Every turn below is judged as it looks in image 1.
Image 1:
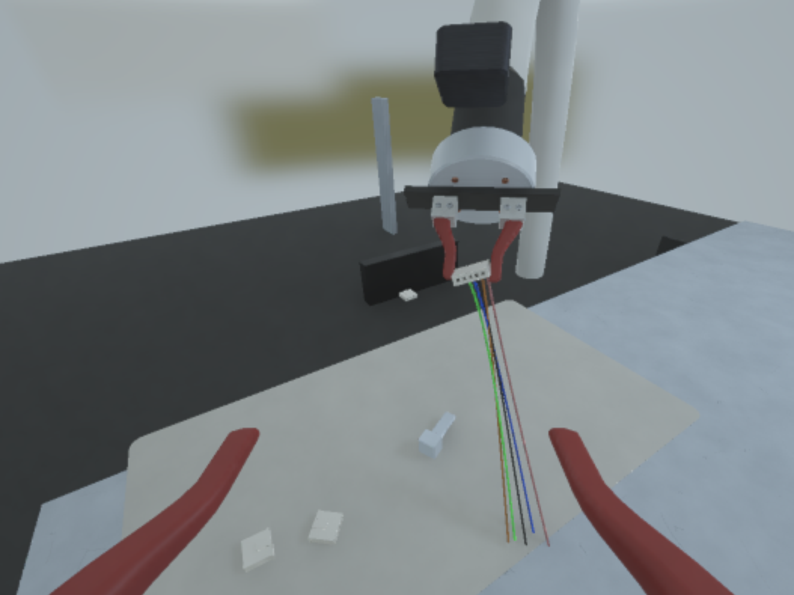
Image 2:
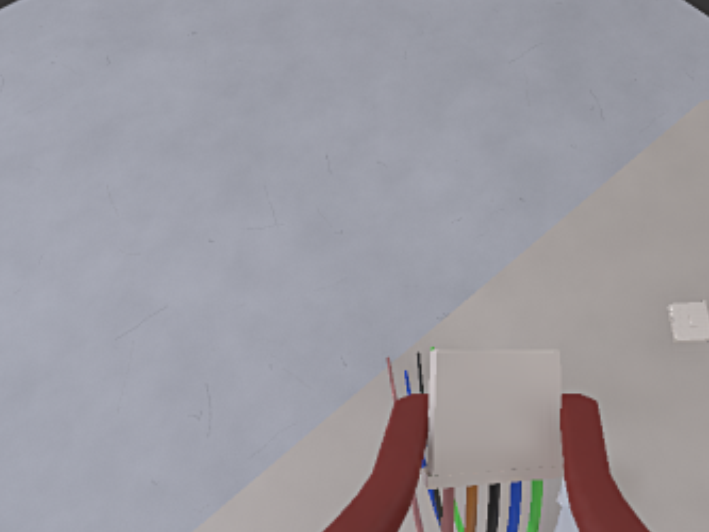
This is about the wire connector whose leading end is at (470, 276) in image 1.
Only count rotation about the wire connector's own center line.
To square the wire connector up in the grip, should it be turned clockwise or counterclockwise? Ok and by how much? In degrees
Clockwise, 19 deg
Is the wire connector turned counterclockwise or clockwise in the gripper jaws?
Counterclockwise
